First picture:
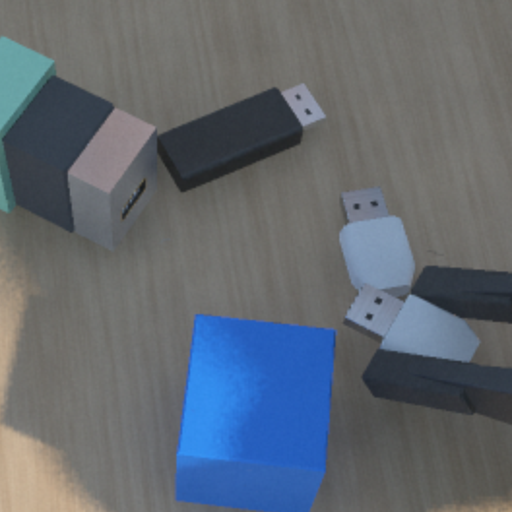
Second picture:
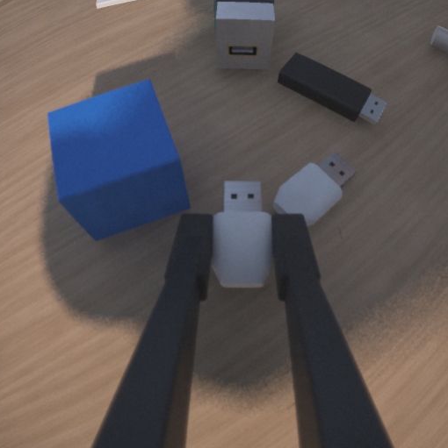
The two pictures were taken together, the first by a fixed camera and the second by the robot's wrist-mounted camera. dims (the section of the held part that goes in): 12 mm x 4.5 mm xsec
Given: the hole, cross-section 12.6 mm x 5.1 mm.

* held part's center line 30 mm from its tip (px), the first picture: (455, 354)
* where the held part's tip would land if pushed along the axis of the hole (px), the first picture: (132, 192)
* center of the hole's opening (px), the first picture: (133, 199)
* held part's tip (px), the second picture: (242, 183)
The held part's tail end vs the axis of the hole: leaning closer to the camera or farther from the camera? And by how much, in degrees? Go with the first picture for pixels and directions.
farther, 1 degree
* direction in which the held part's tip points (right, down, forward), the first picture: [-0.86, -0.47, 0.20]
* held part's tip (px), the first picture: (353, 303)
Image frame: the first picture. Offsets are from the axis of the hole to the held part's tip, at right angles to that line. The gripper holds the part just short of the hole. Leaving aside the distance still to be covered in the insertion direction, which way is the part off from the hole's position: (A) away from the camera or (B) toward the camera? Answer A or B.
B
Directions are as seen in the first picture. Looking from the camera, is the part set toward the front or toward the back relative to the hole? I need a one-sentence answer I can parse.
It is set toward the front.
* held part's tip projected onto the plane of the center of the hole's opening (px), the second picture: (242, 44)
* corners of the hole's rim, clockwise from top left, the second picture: (228, 46), (256, 47), (256, 55), (228, 54)
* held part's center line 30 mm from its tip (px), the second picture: (242, 272)
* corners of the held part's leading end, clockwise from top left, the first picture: (364, 281), (362, 289), (341, 324), (344, 316)
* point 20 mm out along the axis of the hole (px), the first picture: (194, 229)
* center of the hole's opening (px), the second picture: (242, 50)
